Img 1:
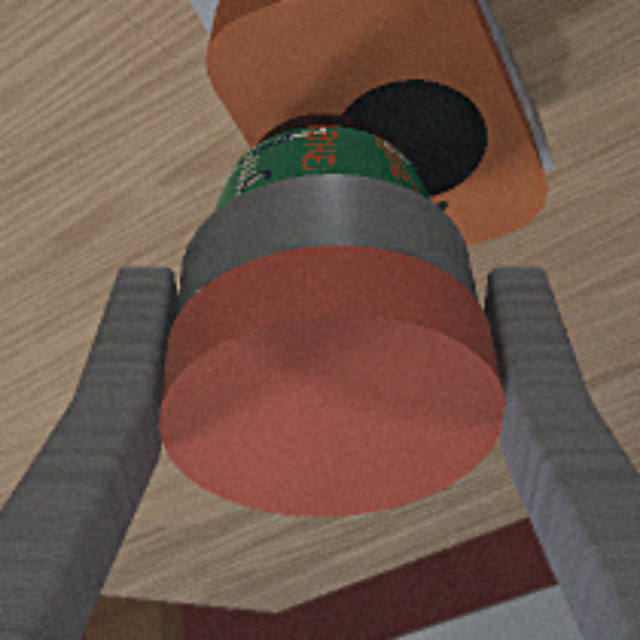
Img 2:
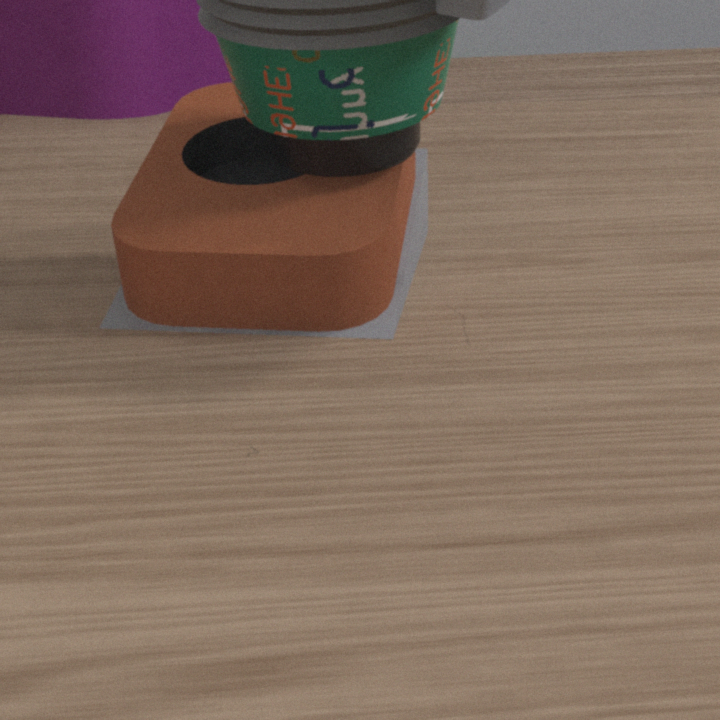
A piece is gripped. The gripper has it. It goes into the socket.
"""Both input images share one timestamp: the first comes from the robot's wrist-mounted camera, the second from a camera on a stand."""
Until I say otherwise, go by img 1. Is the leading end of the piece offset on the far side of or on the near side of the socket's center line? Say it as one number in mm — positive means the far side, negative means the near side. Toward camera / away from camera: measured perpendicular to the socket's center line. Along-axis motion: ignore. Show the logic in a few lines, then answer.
Img 1: tip at (320, 167), socket at (410, 142)
Img 2: tip at (345, 146), socket at (258, 148)
Let g be the gap along the axis, d the offset away from img 1's camera, and s the offset to the right in img 1
s ≈ -17.7 mm
In img 1 it looks 3.1 mm out along the axis: 0.63 g + 0.77 d + 0.06 s = 3.1
In img 2 it looks -1.1 mm out along the axis: 0.89 g + 0.37 d + 0.25 s = -1.1
Solving: g = 2.3 mm, d = 3.6 mm
Answer: 3.6
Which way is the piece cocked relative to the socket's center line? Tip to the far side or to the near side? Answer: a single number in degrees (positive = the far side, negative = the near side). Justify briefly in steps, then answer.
If it were straight, the piece would be seen about 41° from end-on
It's seen about 43° from end-on
Its back end leans 43 - 41 = 2° to the far side, so its tip points to the near side
Answer: -2
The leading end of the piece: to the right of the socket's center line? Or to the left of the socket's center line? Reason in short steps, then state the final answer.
Tip at (320, 167), socket at (410, 142)
Gap along the axis ≈ 2.3 mm
Pushed straight in, it lands at (320, 160)
Its miss has a component of 90.5 px left
Scale that way ≈ 5.13 px/mm
Offset = 90.5 / 5.13 = 17.6 mm
Answer: Left
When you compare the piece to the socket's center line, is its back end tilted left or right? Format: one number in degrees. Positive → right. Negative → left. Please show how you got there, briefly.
Tip at (320, 167)
50 mm back along its center line: (332, 396)
If it were straight, that would be at (317, 387)
The difference has a component of 13.7 px right
At about 6.63 px/mm, that's 13.7 / 6.63 = 2.1 mm
Its back end leans asin(2.1 / 50) = 2° that way, so its tip points left
Answer: 2
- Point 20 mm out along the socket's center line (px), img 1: (418, 214)
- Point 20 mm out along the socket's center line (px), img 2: (248, 51)
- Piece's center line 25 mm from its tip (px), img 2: (336, 17)
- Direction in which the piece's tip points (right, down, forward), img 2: [0.05, 0.84, 0.53]
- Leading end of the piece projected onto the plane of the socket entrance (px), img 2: (345, 157)
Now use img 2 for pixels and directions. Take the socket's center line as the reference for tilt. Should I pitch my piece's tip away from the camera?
Yes.
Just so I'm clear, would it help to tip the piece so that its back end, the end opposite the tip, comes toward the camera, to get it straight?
Yes
